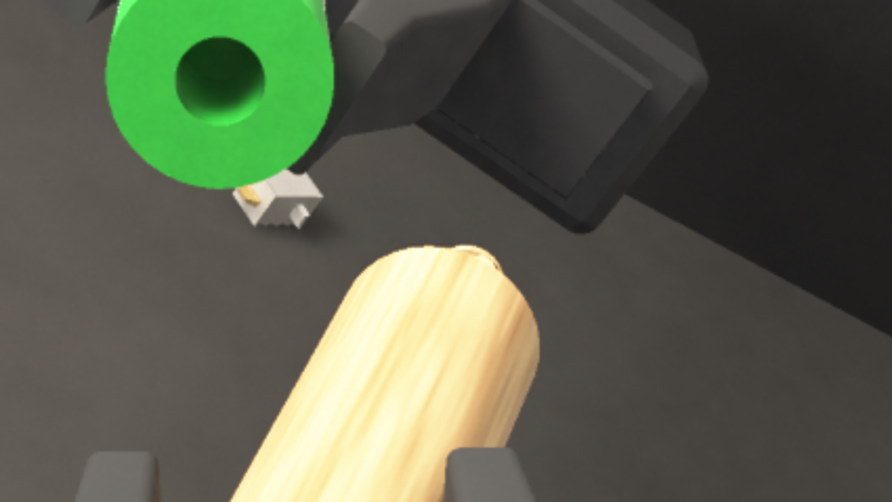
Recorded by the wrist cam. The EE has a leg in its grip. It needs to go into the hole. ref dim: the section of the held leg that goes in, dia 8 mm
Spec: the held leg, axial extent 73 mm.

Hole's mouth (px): x=220, y=81
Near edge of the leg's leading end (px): x=465, y=244
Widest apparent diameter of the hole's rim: 91 px
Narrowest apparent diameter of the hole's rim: 88 px
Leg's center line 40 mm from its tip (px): x=369, y=479
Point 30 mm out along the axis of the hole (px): x=215, y=199
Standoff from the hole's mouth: 1 mm
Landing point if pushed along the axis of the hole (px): x=467, y=271
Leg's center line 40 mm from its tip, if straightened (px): x=524, y=480
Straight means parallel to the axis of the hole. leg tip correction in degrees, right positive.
-19
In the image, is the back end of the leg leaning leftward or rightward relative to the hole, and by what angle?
Leftward, 19°
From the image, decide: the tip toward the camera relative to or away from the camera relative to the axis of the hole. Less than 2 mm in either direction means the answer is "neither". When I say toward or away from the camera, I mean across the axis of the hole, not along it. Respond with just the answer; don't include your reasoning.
Away
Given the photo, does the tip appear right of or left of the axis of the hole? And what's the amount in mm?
Right, 23 mm
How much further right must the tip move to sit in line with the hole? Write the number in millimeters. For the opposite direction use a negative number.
-23
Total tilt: 19°
